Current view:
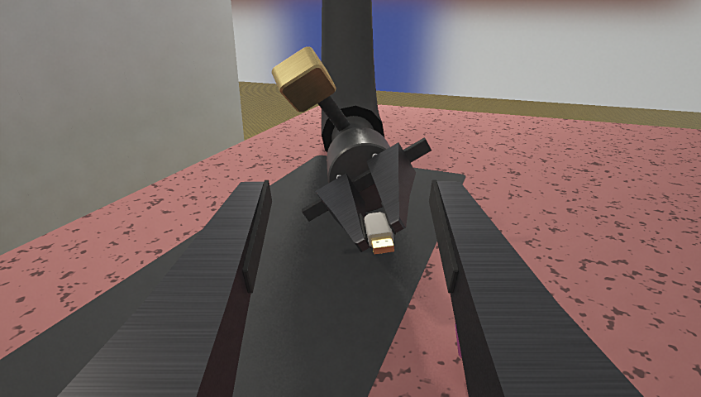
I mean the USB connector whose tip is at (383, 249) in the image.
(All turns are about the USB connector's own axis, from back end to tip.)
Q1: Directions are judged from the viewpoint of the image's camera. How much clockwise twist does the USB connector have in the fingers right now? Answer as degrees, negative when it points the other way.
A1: 24
